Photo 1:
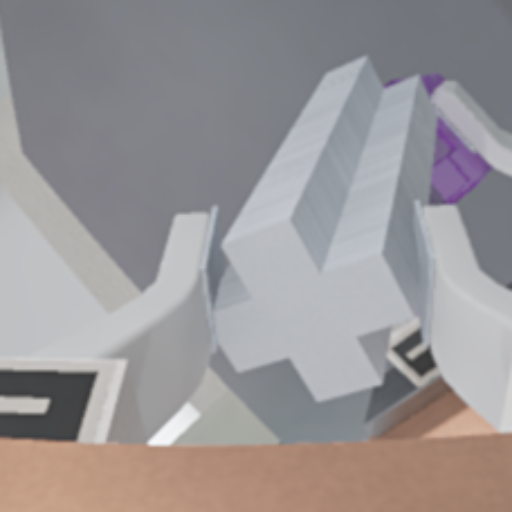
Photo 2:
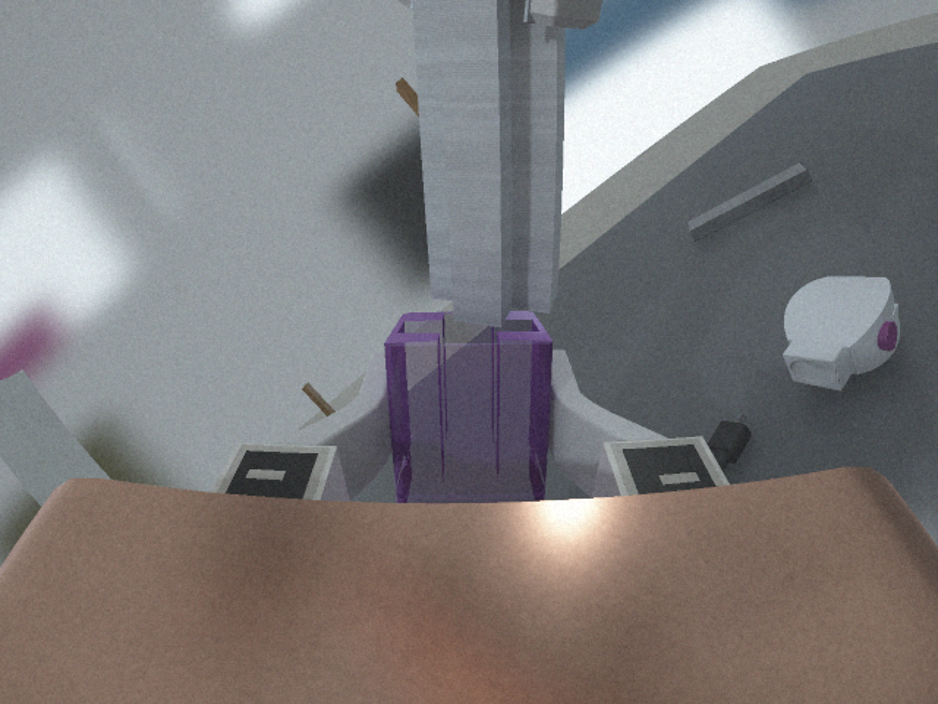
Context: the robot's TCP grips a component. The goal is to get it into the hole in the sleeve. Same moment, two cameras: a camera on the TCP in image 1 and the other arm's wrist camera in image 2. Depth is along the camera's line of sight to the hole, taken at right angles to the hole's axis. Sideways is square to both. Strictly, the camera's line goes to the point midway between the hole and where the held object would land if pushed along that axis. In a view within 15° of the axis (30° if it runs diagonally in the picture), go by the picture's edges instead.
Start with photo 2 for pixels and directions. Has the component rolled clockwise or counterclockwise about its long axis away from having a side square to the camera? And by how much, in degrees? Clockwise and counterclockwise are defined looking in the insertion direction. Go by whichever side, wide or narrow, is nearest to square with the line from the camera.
16° clockwise

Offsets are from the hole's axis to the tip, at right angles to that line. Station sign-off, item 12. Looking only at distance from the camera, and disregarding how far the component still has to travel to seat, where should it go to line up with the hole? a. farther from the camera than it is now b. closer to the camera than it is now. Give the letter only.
b

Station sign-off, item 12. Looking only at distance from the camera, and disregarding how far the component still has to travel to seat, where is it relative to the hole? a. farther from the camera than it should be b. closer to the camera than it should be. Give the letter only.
a

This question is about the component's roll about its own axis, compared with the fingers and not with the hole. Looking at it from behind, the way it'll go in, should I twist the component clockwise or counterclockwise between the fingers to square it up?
clockwise

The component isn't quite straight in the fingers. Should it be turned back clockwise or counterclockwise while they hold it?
It should be turned back clockwise, 26 degrees.

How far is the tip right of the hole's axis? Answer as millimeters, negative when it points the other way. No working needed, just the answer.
5.8

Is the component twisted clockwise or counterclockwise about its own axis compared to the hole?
clockwise

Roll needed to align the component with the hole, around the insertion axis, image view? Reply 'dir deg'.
ccw 19

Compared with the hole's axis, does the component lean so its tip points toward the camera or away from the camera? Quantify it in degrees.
17° away
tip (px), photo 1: [373, 117]
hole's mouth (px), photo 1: [390, 169]
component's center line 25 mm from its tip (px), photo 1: [358, 161]
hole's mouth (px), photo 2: [468, 325]
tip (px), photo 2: [495, 295]
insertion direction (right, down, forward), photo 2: [0.01, 0.96, 0.27]
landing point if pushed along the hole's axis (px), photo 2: [495, 314]
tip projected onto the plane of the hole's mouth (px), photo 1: [379, 115]
